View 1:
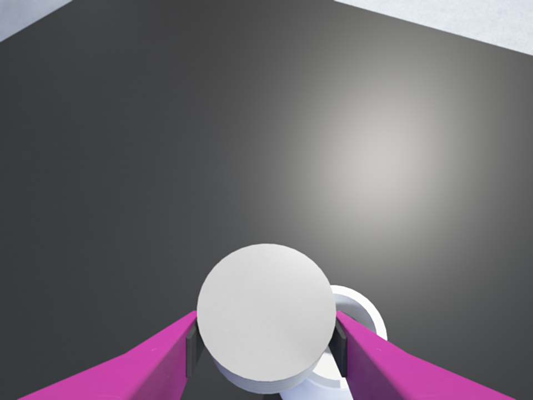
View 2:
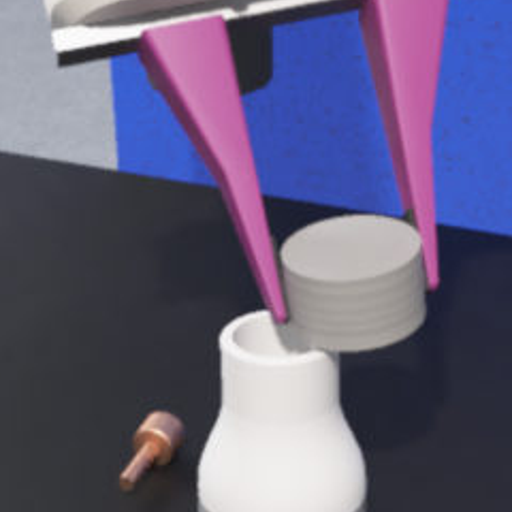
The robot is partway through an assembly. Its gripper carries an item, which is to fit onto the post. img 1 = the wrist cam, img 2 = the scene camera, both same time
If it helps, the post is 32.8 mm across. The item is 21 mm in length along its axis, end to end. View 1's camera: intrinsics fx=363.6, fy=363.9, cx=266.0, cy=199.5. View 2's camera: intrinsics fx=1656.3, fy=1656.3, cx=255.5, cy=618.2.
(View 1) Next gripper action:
Swing the item's top 6° left, pivoting on its lower end. Shift the item 21.6 mm right and 1.4 mm down in the image. Then guide it straight on.

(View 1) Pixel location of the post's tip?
(334, 333)

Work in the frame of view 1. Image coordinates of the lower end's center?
(266, 327)

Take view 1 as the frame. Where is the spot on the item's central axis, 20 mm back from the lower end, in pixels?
(266, 306)

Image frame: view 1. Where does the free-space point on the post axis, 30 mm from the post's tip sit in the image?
(340, 303)

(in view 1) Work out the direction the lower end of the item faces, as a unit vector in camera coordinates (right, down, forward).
[0.00, 0.58, 0.81]

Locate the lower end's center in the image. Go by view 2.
(357, 317)

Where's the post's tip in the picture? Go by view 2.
(279, 335)

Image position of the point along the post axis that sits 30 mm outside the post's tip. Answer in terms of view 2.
(278, 232)

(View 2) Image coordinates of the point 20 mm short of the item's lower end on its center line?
(351, 251)

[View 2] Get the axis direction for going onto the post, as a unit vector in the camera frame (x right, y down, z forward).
[0.02, 0.81, 0.59]

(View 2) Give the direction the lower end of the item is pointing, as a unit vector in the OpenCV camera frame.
[0.12, 0.78, 0.62]

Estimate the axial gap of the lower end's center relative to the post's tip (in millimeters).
3.5 mm

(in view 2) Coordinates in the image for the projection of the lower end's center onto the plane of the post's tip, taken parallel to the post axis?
(356, 328)

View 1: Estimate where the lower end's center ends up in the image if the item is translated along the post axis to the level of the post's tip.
(267, 330)

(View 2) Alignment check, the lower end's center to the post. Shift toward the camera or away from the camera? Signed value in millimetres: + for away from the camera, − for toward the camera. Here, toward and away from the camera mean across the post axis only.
-3.7

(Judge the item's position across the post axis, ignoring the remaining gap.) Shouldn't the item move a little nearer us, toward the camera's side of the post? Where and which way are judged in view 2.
Yes
